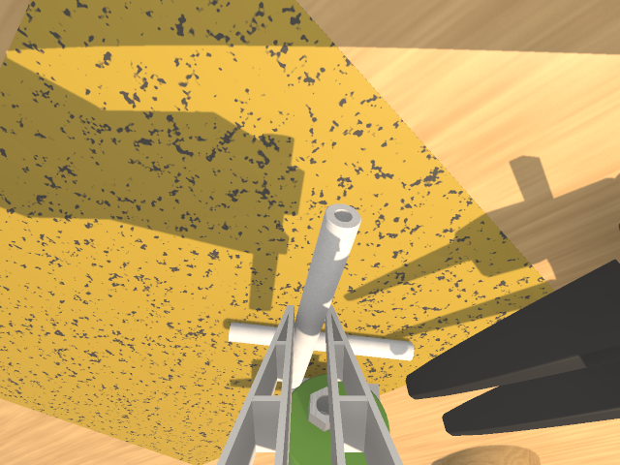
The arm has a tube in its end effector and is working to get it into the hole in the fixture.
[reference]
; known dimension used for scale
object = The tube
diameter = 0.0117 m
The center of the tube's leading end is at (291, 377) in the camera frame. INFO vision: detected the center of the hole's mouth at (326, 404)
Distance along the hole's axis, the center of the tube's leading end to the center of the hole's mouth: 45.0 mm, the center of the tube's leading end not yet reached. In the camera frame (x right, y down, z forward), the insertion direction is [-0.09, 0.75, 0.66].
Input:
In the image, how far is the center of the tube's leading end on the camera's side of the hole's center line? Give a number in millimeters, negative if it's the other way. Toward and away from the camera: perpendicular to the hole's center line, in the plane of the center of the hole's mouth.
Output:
12
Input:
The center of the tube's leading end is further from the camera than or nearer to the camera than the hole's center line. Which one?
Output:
nearer
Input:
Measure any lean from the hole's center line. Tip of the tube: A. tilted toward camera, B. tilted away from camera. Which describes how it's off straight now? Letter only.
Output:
B
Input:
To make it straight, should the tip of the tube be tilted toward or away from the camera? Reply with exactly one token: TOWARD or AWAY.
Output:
TOWARD
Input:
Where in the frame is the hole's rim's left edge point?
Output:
(316, 402)
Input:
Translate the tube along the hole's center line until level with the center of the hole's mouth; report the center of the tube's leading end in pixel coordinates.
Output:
(286, 415)
